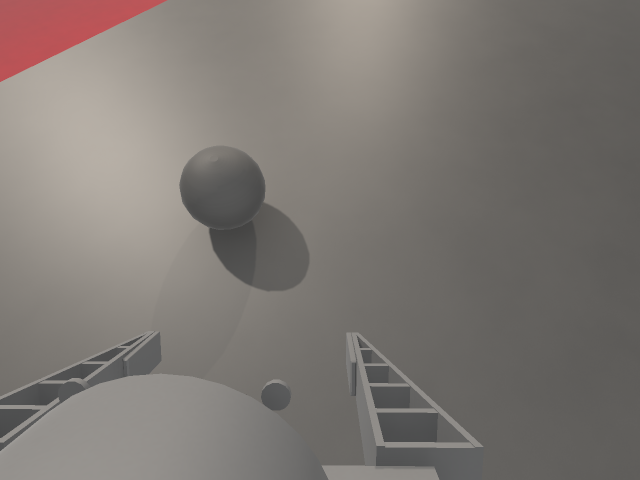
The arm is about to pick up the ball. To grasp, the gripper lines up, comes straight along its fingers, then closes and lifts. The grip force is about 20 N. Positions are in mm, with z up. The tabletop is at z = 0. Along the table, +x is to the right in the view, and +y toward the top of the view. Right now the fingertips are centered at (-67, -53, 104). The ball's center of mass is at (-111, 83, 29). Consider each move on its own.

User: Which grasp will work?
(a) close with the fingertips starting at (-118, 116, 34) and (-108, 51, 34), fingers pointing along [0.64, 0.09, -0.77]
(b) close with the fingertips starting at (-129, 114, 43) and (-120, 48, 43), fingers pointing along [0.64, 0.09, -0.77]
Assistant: (a)
